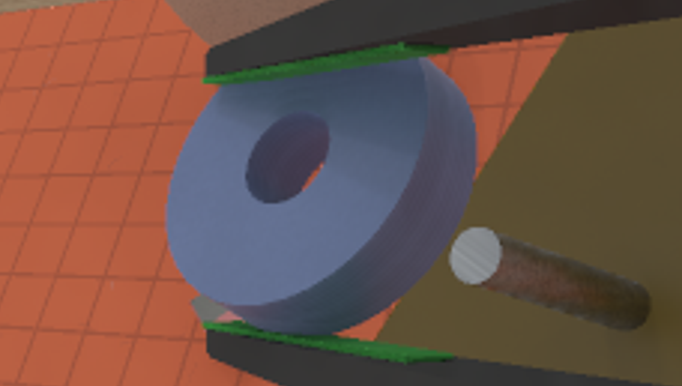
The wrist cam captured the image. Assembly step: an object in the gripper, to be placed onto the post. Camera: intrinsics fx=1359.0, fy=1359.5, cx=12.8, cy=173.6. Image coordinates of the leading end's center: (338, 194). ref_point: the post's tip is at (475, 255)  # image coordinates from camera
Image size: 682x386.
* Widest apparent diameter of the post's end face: 58 px
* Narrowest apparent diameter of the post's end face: 49 px
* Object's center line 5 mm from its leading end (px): (306, 171)
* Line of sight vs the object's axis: 47°
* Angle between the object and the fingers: 77°
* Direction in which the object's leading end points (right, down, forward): [0.73, 0.45, 0.52]
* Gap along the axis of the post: 33.1 mm
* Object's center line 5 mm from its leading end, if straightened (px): (304, 182)
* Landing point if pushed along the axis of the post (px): (534, 262)

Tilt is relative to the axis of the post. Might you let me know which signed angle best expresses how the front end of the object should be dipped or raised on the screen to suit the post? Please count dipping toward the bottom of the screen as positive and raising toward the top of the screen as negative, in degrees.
-13°

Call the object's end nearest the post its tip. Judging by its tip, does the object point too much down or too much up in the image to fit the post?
down

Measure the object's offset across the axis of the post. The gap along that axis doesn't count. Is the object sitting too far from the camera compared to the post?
No

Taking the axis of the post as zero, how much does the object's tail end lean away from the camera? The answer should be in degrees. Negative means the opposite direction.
+4

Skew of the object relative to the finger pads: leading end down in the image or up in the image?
Down
